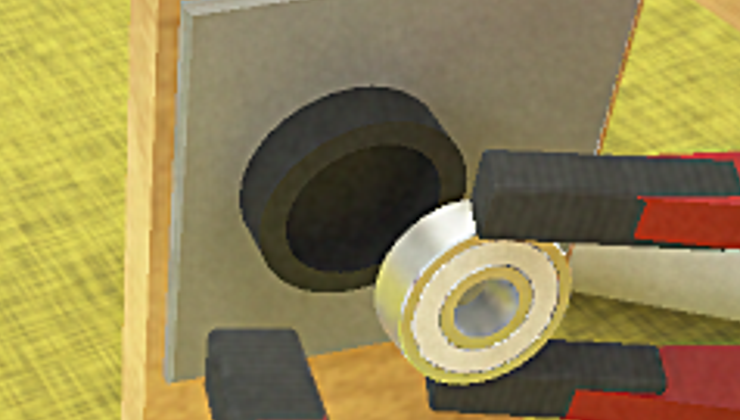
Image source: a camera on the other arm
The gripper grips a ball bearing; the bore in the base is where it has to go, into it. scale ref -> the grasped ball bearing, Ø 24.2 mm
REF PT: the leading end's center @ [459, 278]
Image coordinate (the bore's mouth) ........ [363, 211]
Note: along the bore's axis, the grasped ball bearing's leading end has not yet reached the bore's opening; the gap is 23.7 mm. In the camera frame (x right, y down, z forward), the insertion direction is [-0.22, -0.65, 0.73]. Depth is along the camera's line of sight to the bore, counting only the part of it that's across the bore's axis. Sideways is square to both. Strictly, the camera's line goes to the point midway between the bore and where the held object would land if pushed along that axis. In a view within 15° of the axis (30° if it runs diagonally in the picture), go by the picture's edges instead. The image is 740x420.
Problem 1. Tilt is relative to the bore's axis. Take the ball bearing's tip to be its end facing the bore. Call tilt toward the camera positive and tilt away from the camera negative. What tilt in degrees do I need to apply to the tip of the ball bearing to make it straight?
+10°

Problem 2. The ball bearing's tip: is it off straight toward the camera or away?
Away, by 10°.

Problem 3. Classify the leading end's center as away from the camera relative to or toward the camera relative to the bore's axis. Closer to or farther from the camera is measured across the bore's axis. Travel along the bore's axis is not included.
toward

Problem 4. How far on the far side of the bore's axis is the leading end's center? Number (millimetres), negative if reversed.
-4.1
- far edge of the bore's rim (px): [393, 255]
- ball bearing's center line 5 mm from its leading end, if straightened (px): [475, 303]

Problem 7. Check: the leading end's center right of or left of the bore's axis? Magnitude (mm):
right, 6.0 mm

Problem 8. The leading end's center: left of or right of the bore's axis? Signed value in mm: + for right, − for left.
6.0

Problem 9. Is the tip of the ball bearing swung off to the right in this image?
No.

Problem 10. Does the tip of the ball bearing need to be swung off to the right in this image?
Yes.
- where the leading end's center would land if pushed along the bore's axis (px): [388, 173]
